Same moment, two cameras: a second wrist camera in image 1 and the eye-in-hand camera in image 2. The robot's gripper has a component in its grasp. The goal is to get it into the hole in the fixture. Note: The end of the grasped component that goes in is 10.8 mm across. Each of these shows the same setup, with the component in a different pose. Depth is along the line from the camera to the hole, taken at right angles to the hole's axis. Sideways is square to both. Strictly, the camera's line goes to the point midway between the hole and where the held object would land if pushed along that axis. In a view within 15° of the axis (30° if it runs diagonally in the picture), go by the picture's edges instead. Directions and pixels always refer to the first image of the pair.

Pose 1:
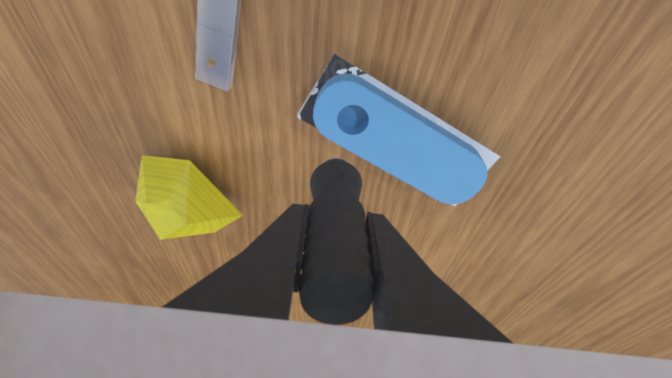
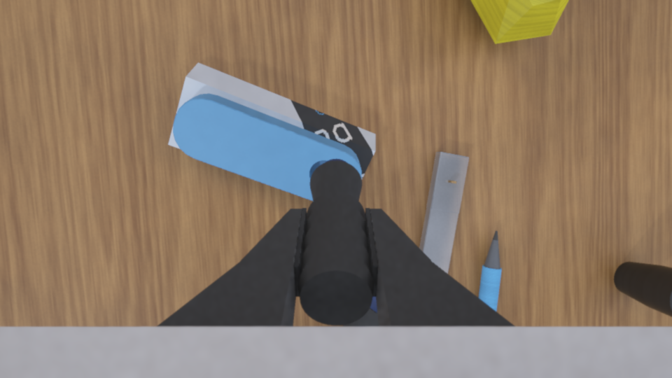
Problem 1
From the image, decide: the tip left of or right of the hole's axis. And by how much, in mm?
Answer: left, 4.6 mm
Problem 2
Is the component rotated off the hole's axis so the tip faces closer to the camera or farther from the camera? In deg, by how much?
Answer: farther, 4°
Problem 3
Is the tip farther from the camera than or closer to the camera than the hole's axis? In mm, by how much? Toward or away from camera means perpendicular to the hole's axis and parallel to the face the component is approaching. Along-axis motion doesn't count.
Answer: farther, 9.0 mm
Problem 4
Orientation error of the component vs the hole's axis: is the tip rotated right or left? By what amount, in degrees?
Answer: left, 2°
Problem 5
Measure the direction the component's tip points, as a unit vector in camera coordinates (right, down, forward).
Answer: [0.00, -0.46, 0.89]

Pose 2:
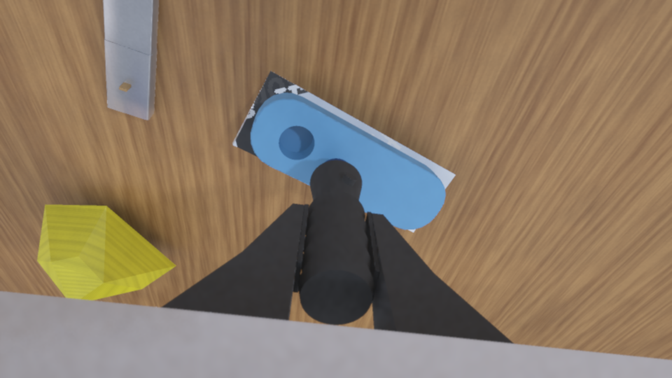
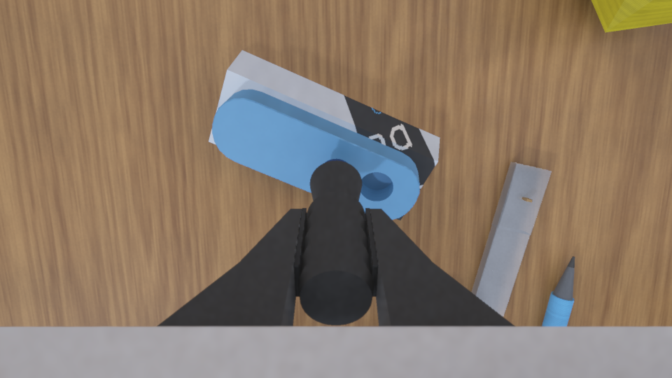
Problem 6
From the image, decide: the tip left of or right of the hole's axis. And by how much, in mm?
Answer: right, 10.2 mm
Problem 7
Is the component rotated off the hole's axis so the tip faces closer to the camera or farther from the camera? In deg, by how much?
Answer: closer, 1°
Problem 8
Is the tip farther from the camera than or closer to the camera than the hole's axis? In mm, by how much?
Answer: farther, 10.7 mm
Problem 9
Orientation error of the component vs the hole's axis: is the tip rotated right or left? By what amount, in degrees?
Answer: right, 7°
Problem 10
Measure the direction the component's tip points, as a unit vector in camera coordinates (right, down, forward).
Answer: [0.00, -0.46, 0.89]

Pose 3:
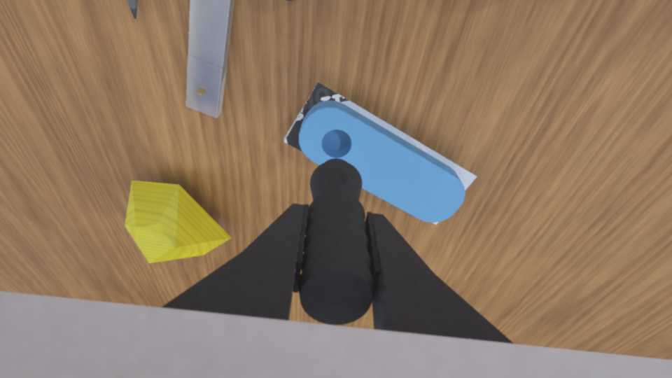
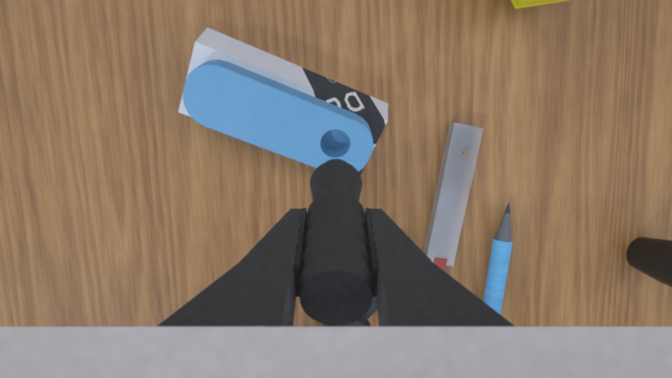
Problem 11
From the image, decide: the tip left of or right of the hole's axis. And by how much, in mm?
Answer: 0.0 mm
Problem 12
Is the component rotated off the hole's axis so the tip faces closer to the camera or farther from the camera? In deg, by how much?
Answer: 0°
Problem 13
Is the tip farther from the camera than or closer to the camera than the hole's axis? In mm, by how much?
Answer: closer, 0.2 mm
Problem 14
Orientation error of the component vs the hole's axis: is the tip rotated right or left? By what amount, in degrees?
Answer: left, 1°
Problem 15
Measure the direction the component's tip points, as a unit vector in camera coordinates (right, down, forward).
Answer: [0.00, -0.46, 0.89]

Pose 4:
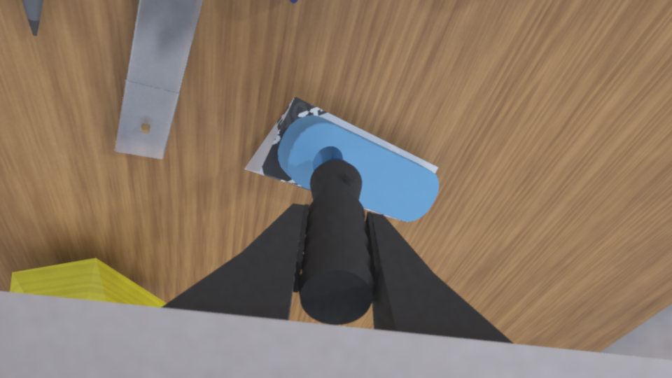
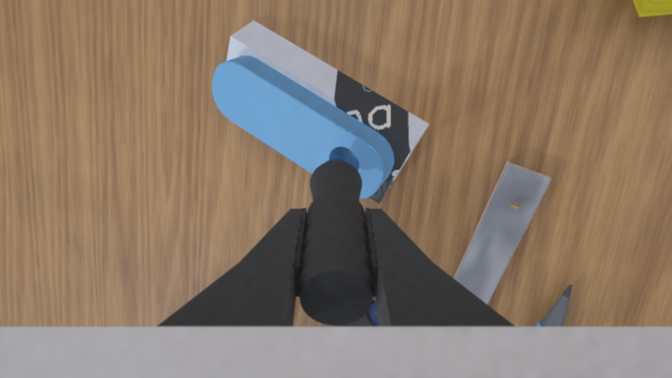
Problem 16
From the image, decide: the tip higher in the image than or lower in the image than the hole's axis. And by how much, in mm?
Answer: lower, 1.2 mm
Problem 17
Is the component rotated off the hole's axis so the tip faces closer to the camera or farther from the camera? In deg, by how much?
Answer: farther, 20°
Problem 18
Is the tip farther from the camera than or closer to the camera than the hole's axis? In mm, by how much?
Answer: closer, 1.0 mm
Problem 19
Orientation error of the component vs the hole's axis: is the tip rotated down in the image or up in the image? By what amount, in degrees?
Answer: up, 19°
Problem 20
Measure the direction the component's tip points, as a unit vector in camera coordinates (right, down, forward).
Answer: [0.00, -0.46, 0.89]

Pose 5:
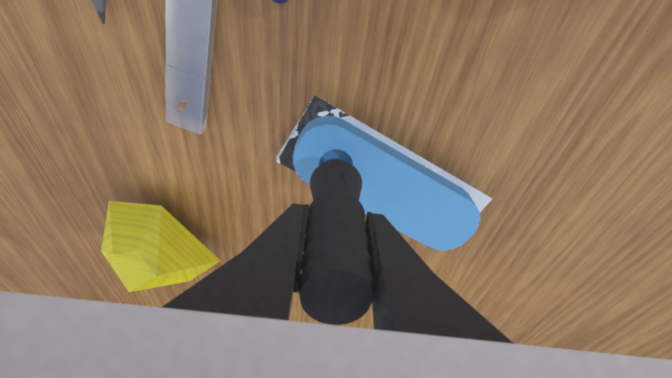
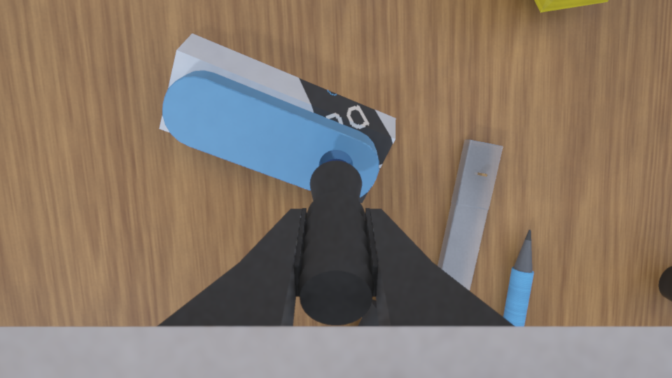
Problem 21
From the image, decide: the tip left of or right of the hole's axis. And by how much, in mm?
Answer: 0.0 mm
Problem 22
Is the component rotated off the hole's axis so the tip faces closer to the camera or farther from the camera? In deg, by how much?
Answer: 0°
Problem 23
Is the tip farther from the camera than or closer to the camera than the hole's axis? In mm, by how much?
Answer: 0.0 mm
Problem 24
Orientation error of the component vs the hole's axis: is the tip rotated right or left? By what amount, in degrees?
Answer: 0°
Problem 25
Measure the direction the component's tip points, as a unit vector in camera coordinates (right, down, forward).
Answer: [0.00, -0.46, 0.89]
